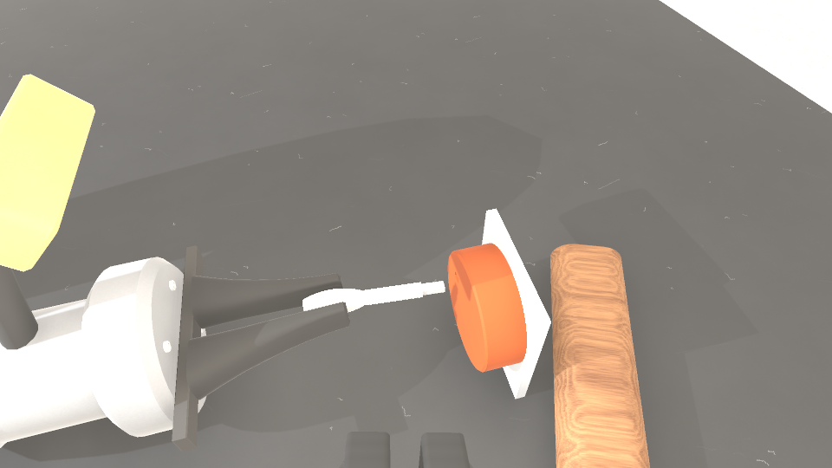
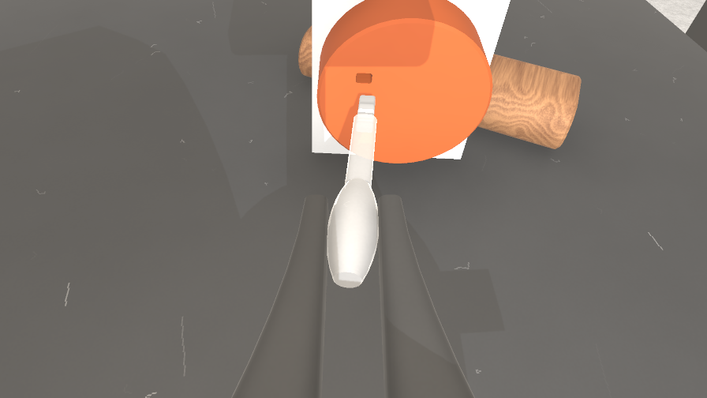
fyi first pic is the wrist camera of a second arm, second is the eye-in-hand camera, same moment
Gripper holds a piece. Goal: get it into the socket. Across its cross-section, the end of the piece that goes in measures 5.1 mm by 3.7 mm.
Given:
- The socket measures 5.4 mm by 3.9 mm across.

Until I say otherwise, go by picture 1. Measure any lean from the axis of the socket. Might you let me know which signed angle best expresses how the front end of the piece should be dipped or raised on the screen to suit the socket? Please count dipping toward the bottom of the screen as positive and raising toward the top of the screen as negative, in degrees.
-4.4°
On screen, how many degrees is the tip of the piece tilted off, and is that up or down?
4.4°, down
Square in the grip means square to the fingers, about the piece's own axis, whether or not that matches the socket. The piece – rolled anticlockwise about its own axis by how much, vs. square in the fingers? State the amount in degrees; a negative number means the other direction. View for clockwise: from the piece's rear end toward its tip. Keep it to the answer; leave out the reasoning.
0.0
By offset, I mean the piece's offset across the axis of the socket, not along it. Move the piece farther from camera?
No
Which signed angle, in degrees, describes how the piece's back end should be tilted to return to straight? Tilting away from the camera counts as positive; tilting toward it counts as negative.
-2.5°
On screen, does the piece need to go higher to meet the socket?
Yes
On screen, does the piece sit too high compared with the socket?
No
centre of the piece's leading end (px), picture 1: (444, 286)
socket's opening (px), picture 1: (456, 277)
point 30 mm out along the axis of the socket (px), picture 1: (398, 290)
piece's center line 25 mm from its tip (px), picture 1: (394, 293)
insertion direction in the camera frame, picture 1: [0.97, -0.20, 0.15]
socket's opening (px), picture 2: (363, 78)
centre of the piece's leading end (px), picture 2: (367, 99)
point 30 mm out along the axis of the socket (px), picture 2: (365, 137)
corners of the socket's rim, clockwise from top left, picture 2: (356, 72), (372, 73), (371, 83), (355, 82)
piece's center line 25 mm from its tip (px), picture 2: (361, 150)
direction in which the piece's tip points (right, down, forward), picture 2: [0.09, -0.73, 0.68]
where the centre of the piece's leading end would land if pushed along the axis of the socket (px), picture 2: (367, 87)
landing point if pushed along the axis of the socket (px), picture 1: (457, 283)
